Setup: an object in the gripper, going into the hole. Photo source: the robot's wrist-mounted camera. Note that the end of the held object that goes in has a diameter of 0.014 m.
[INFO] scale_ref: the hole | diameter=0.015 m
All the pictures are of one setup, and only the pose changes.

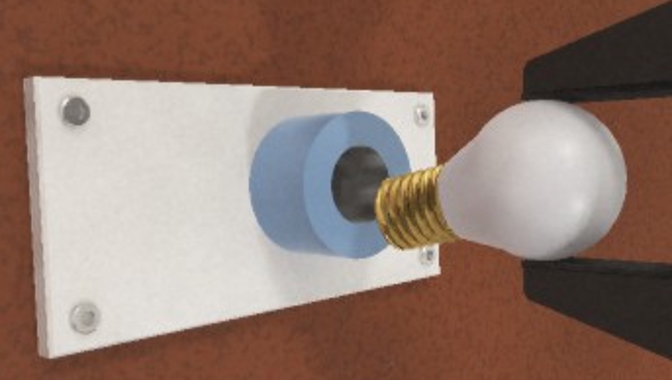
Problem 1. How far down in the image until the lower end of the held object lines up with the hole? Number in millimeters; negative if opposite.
-5.4
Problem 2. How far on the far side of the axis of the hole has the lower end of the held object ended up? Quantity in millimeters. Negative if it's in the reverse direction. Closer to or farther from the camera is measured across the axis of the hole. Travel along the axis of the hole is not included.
2.0
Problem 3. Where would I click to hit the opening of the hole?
[361, 184]
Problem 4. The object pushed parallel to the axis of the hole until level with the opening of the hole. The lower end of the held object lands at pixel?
[368, 213]

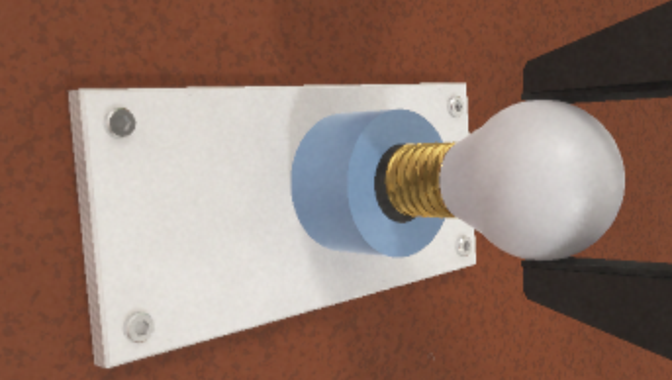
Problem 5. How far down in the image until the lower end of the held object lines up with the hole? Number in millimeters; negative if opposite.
0.6
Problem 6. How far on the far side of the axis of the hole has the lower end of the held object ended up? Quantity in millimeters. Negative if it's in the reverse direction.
1.5
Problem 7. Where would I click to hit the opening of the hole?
[403, 183]
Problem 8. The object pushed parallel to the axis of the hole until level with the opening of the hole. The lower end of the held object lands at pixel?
[408, 180]

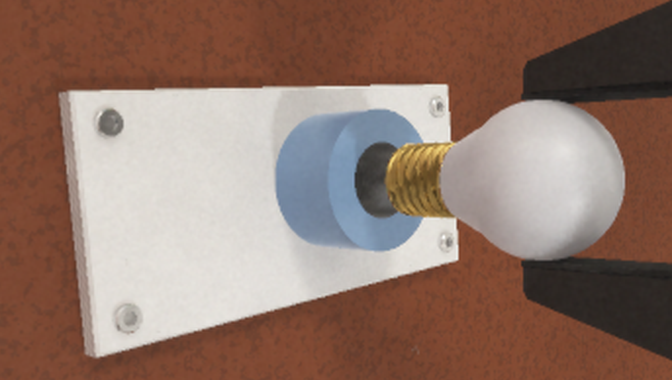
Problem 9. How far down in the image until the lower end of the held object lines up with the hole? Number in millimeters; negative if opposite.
0.0
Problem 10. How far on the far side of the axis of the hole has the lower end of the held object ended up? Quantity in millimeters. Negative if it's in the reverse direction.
0.0
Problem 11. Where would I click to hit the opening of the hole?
[383, 180]
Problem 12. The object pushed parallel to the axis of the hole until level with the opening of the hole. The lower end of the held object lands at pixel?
[383, 180]

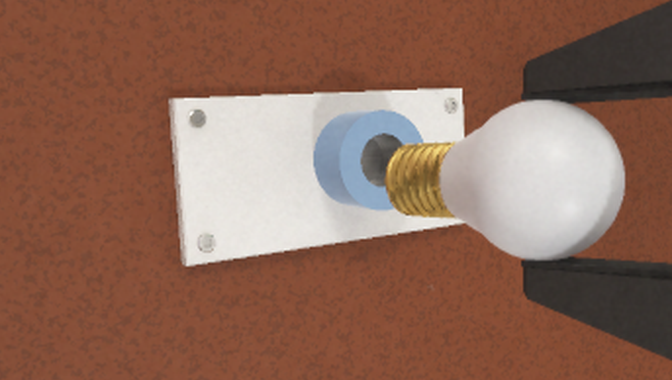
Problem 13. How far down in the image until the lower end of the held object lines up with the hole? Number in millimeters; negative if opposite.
-4.0
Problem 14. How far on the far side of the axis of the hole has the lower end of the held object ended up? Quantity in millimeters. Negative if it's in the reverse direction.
-31.3
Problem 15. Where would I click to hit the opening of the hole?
[384, 160]
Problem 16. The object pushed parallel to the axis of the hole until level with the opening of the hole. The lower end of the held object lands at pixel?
[278, 167]

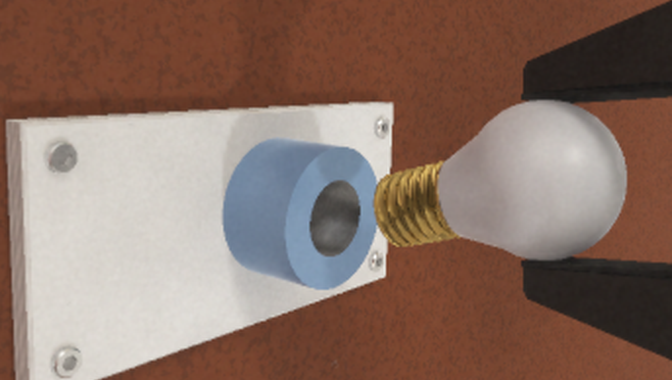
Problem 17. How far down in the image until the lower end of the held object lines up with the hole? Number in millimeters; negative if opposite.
3.6
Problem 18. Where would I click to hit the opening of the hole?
[336, 218]
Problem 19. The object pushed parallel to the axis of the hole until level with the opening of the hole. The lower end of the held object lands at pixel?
[338, 200]

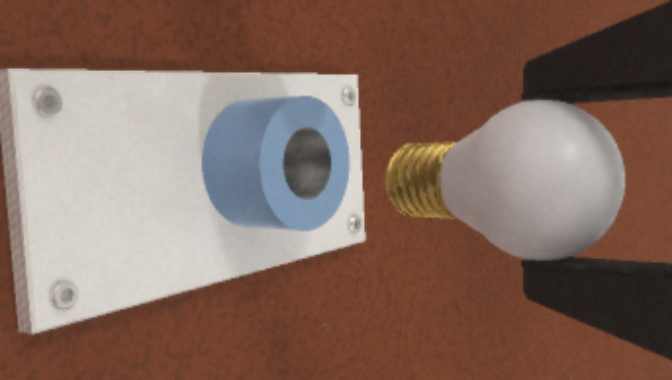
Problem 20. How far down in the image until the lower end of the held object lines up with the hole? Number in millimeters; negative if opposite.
-3.0
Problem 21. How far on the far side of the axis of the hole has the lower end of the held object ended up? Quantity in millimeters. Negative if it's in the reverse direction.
-0.1
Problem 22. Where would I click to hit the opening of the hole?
[308, 163]
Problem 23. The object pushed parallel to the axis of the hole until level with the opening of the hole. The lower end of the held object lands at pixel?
[307, 177]

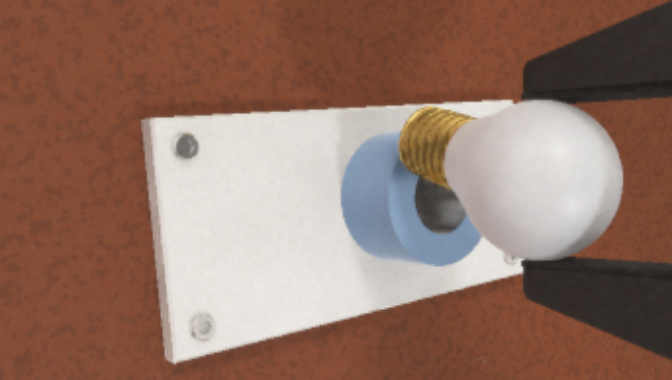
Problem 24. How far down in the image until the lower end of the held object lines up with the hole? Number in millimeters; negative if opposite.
11.3
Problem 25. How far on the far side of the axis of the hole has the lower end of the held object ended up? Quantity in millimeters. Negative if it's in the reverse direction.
-8.0
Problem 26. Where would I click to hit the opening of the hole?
[443, 197]
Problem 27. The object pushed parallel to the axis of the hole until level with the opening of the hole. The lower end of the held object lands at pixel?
[411, 141]

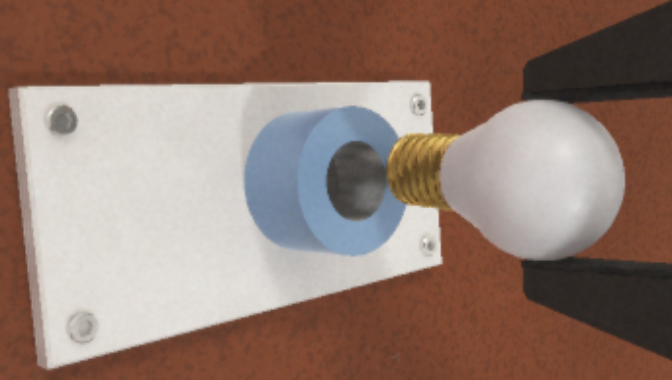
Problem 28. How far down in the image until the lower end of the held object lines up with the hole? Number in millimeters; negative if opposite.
2.2
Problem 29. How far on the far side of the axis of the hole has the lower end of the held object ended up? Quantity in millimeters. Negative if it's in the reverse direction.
8.6
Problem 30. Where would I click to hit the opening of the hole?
[357, 181]
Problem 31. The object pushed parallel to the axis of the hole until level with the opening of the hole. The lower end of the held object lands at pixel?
[390, 169]
